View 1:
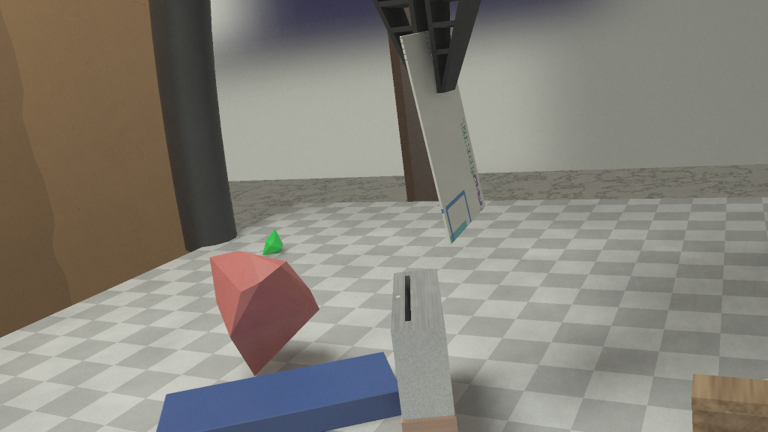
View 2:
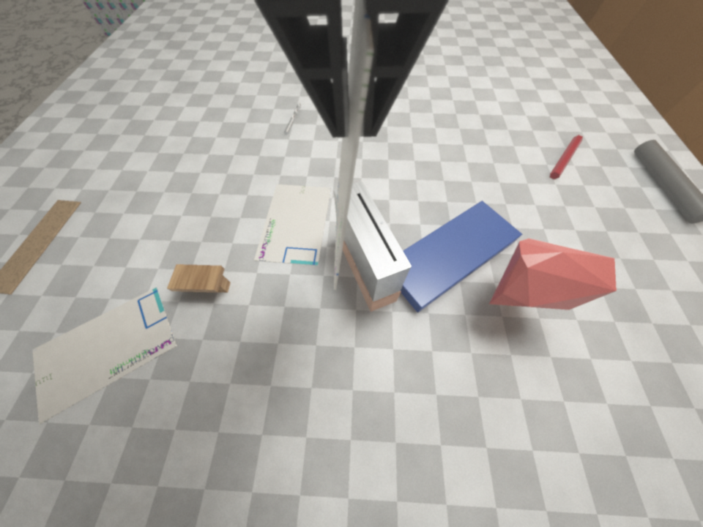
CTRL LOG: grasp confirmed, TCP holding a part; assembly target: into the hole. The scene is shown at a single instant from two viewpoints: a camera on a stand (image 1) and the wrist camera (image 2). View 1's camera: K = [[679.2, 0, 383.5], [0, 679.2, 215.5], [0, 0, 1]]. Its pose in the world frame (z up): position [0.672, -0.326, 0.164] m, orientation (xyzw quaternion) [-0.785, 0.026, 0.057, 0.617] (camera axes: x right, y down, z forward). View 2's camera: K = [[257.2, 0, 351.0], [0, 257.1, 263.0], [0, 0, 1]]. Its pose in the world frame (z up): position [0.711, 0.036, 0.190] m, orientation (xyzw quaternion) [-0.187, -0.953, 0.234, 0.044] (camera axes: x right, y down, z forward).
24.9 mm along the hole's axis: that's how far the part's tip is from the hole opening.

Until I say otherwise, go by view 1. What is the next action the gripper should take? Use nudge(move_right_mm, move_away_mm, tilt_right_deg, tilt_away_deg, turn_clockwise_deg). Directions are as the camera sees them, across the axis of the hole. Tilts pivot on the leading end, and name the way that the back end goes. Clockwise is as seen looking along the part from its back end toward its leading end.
nudge(-30.3, -16.7, 7, 0, -22)
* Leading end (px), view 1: (468, 224)
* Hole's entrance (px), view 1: (407, 296)
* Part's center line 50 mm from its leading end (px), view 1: (443, 115)
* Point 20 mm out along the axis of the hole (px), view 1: (402, 252)
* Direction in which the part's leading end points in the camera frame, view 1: [0.25, 0.94, 0.22]
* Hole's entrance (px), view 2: (375, 224)
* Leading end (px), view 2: (336, 238)
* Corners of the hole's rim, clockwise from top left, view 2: (356, 193), (359, 192), (397, 260), (393, 262)
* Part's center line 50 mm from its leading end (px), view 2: (346, 148)
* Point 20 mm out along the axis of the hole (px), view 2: (378, 203)
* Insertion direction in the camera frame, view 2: [0.00, 0.46, 0.89]
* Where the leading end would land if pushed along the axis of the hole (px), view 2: (338, 262)
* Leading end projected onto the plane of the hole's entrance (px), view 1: (473, 276)

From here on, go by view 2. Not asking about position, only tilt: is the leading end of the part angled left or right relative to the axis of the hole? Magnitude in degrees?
Left, 7 degrees

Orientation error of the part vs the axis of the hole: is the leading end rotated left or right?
Left
